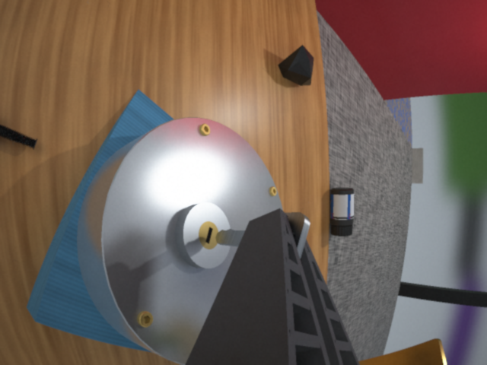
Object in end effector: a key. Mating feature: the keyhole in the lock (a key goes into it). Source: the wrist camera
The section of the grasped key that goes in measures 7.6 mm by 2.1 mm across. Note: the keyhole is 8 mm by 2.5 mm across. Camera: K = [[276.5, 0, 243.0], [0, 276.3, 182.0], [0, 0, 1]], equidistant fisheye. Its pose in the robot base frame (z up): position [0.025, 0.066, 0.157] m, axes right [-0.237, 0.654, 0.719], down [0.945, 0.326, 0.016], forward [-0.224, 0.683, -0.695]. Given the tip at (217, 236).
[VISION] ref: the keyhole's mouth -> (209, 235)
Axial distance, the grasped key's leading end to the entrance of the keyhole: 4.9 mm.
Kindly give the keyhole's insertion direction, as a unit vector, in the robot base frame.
[0.22, -0.04, -0.98]
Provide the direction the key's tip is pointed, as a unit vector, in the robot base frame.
[0.09, 0.16, -0.98]
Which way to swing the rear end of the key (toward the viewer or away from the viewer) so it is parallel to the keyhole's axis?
Away
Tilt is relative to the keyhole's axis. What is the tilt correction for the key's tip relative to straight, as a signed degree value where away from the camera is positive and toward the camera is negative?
-13°
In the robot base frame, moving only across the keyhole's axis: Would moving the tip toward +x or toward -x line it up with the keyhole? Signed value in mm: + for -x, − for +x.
0
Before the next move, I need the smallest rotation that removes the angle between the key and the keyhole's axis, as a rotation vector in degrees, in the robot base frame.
[-11, -7, -2]
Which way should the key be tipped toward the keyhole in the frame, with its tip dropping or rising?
dropping
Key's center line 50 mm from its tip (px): (301, 239)
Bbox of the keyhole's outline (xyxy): [205, 226, 212, 243]
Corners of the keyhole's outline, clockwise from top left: (209, 226), (212, 228), (209, 243), (205, 242)
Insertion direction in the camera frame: [-0.78, 0.18, 0.60]
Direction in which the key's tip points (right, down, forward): [-0.62, 0.12, 0.77]
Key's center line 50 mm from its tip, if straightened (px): (317, 227)
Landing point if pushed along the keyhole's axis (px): (210, 236)
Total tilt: 14°
